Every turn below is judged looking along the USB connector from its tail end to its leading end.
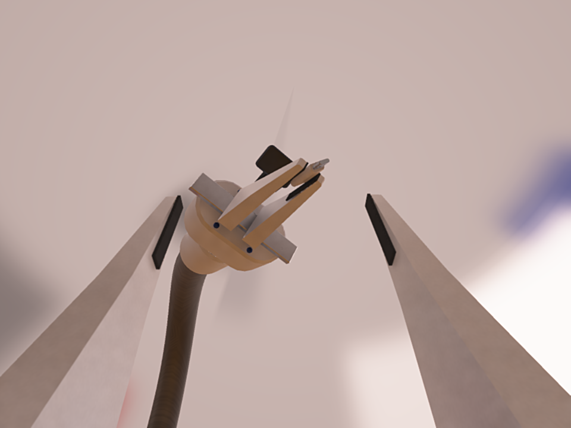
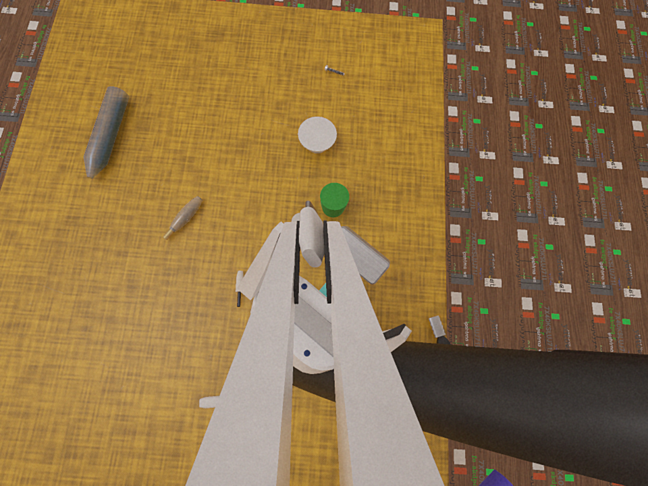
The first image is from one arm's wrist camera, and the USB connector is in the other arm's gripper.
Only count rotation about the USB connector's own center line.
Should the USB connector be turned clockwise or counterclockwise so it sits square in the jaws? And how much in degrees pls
30° clockwise
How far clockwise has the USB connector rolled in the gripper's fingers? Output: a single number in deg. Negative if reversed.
-30
